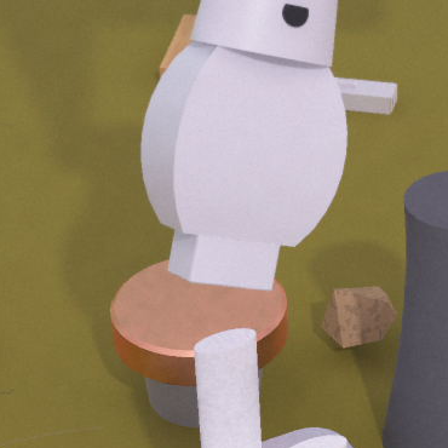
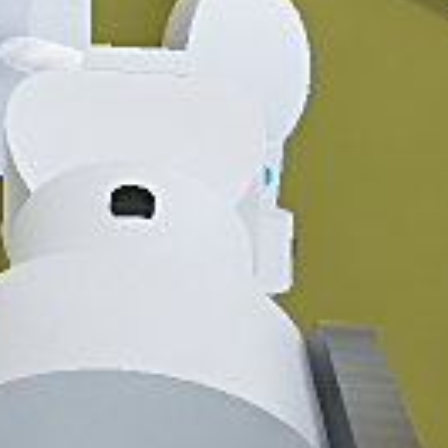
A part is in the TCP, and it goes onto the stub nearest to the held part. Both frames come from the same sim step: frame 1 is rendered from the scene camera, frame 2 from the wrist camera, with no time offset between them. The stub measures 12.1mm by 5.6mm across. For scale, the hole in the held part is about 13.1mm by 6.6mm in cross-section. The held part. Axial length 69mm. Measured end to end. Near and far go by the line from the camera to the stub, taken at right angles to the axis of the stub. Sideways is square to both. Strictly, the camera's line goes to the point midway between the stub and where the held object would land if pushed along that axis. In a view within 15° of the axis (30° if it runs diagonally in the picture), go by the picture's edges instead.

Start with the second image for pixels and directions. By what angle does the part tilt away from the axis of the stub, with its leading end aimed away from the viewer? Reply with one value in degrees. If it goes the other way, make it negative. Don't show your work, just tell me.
17
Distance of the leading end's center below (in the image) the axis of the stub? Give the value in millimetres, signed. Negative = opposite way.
-2
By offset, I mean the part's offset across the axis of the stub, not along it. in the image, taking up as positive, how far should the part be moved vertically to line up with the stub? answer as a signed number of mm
-2 mm
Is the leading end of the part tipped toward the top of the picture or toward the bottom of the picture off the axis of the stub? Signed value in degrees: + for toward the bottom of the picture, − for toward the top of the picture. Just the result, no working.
-24
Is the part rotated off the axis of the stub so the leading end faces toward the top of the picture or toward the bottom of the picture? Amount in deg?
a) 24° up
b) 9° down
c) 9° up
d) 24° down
a
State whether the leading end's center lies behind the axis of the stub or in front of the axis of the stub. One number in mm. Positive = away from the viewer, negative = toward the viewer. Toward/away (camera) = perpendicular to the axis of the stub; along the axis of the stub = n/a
0
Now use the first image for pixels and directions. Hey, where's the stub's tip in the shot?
[225, 340]
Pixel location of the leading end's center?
[219, 281]
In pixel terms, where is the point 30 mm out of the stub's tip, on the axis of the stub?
[216, 198]
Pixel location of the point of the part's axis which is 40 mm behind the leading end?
[261, 55]
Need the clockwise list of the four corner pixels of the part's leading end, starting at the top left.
[165, 271], [247, 280], [273, 291], [189, 282]
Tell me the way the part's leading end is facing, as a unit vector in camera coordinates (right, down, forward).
[-0.19, 0.97, 0.13]
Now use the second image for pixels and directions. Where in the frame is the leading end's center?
[135, 78]
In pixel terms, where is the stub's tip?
[98, 78]
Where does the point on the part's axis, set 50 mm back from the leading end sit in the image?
[129, 309]
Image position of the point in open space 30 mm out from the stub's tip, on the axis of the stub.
[172, 105]
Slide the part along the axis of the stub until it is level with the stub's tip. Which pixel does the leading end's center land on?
[103, 68]
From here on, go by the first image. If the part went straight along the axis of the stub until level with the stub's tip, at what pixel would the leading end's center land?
[223, 346]
